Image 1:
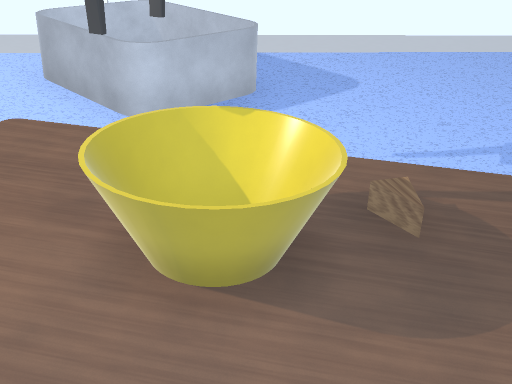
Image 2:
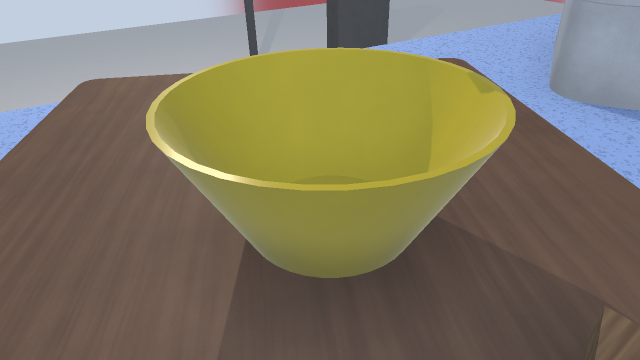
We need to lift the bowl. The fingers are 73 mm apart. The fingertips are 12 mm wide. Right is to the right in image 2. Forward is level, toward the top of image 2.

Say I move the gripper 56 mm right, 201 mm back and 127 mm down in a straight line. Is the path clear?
No.
